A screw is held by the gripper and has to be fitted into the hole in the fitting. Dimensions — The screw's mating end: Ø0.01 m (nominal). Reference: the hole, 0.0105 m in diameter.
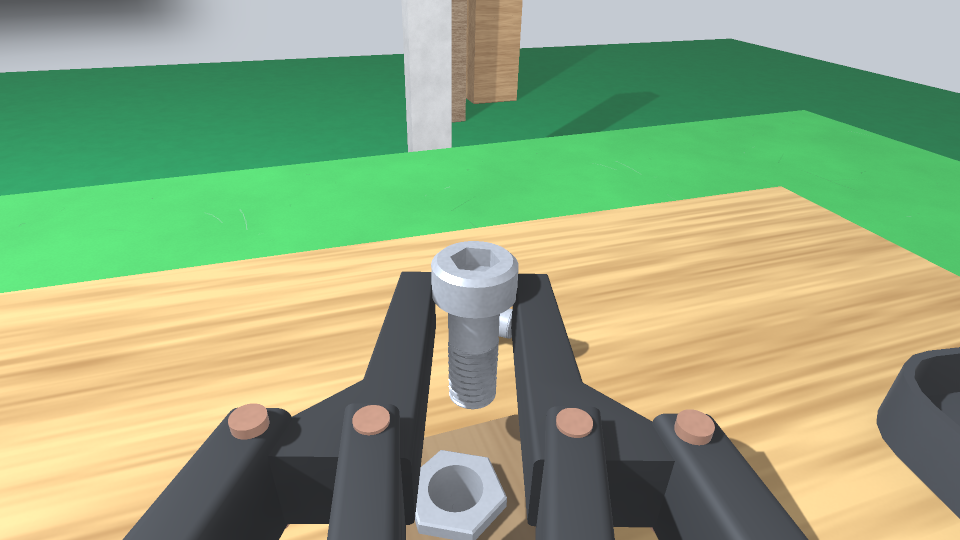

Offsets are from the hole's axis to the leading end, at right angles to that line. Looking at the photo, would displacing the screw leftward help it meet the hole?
Yes
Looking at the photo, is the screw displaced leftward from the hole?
No
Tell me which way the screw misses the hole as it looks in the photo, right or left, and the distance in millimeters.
Right, 3 millimeters
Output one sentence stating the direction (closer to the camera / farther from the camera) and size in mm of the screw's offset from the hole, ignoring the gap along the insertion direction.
The screw is 16 mm farther from the camera.
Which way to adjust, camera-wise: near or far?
Near.
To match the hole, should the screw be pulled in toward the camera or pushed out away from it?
Pulled in
